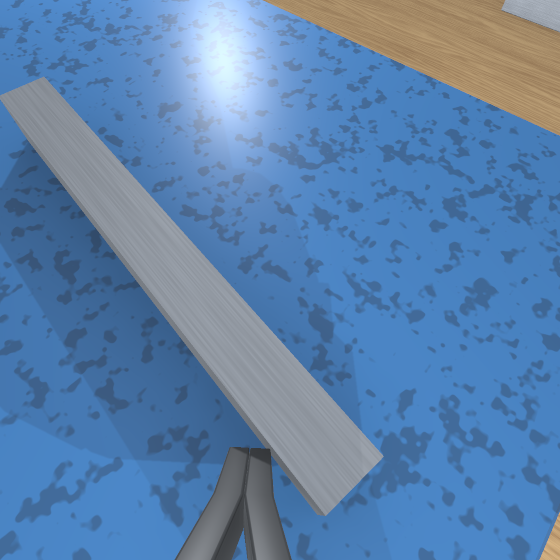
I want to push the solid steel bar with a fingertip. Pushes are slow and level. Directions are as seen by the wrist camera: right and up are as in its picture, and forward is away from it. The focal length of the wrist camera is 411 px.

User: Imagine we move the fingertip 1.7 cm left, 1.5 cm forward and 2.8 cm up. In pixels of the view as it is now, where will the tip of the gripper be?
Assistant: (205, 372)

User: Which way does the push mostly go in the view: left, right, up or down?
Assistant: up

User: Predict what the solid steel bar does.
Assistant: It slides along with almost no turn.
